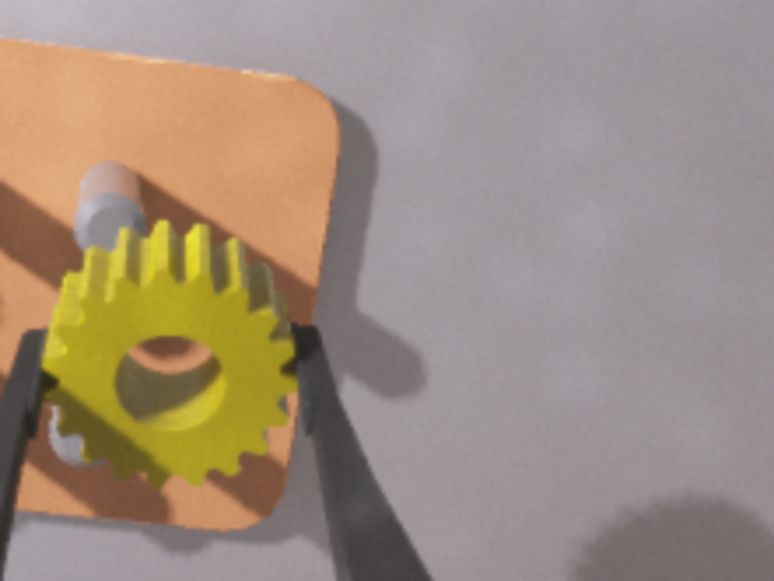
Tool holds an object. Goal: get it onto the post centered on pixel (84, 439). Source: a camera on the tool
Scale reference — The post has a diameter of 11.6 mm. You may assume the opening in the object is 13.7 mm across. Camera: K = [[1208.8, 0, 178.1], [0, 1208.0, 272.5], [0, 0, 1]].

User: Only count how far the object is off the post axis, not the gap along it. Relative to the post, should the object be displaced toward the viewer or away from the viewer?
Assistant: Away from the viewer

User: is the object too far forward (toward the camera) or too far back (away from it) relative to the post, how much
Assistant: too far forward, 27.6 mm

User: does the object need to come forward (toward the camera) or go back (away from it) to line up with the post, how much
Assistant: back, 27.6 mm

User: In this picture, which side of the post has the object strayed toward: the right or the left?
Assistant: It has strayed toward the right.

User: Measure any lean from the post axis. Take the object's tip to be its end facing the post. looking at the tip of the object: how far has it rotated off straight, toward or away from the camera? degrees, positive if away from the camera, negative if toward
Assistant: -13°

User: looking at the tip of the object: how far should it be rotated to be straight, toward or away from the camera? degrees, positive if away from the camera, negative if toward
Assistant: +13°
